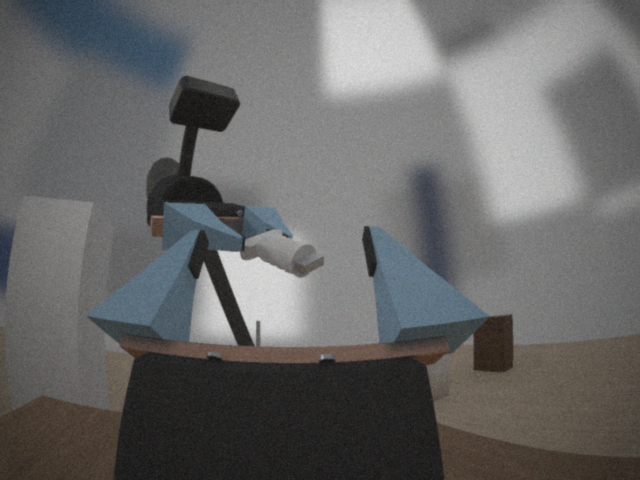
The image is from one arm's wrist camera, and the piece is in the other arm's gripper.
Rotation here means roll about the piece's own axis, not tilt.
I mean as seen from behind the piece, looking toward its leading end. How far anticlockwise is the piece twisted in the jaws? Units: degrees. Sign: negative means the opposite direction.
-15.9
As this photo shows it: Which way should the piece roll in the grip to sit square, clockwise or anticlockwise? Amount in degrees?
clockwise, 15.9°
